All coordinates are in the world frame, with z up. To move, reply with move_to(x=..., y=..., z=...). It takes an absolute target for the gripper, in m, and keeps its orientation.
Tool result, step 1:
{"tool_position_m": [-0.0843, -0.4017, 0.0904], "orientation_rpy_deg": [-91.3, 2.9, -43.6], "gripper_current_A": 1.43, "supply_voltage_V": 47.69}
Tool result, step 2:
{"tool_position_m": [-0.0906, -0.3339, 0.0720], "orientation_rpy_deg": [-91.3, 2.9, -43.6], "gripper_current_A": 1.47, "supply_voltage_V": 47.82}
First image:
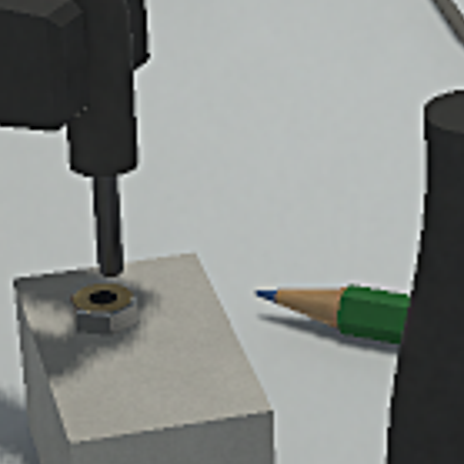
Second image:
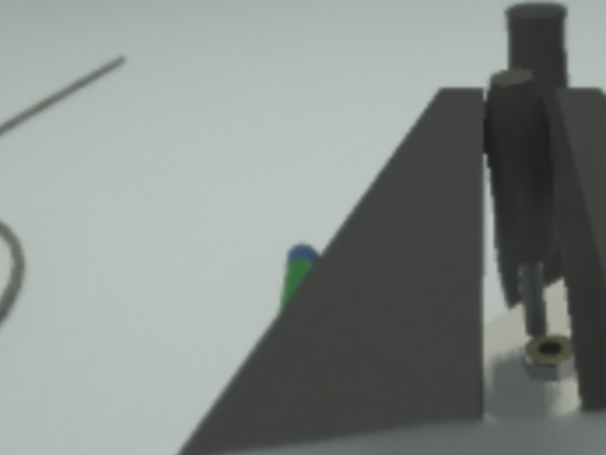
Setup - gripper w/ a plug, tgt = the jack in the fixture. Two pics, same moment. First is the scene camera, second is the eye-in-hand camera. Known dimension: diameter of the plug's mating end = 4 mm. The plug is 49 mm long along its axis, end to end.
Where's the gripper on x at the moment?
-0.0906
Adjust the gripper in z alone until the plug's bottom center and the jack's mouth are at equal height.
move_to(x=-0.0906, y=-0.3339, z=0.0687)
